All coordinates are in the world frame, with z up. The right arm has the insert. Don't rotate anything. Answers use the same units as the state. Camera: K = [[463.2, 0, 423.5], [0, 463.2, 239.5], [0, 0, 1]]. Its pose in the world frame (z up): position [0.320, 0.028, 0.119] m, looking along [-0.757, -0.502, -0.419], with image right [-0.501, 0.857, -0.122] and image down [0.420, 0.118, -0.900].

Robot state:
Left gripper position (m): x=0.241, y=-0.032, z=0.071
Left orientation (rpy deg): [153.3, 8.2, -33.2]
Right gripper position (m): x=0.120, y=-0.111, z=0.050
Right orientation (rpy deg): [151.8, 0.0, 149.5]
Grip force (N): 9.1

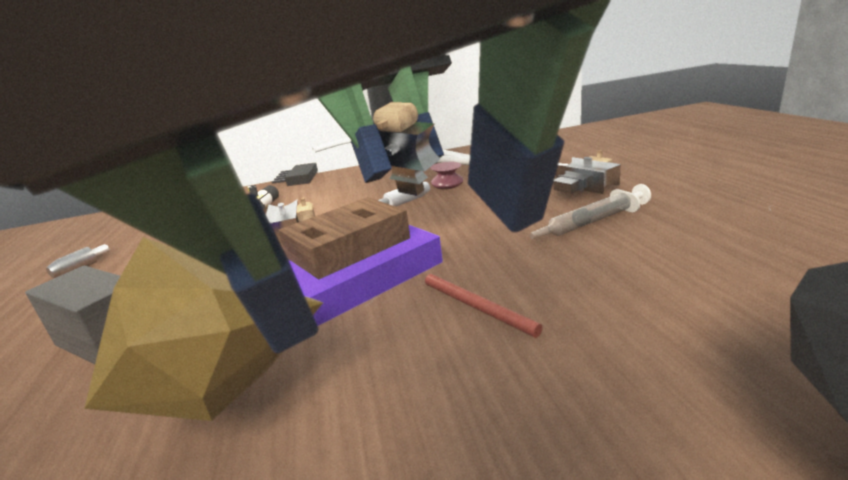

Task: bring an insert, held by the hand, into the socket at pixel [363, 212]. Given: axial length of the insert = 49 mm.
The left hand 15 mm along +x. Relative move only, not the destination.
x=0.015, y=0.000, z=0.000
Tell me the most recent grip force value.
9.1 N
